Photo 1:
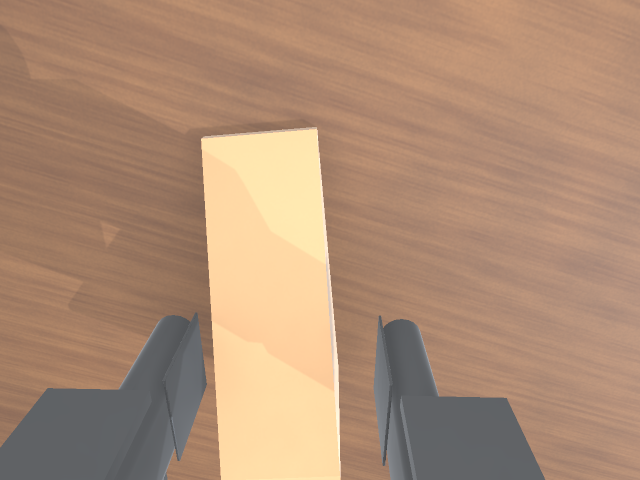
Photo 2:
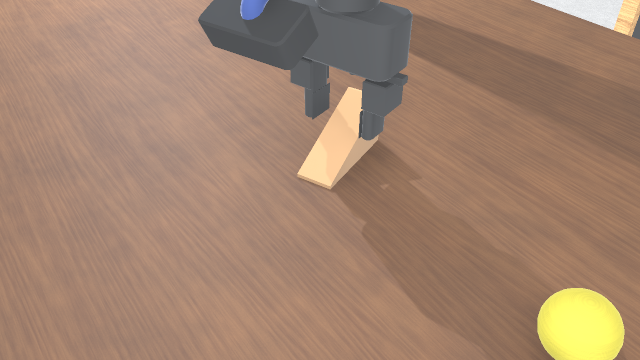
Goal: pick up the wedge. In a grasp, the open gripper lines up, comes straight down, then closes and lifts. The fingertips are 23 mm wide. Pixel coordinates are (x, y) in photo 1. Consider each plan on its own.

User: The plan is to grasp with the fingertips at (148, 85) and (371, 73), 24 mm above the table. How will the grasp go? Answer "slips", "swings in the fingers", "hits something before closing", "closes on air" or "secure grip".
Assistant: closes on air

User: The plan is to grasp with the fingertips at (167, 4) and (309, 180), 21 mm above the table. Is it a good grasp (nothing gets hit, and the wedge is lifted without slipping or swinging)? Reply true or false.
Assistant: false

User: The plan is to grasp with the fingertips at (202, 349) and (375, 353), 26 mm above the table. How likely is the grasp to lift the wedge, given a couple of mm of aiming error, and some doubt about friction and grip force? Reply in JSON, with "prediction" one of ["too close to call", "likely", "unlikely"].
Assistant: {"prediction": "likely"}
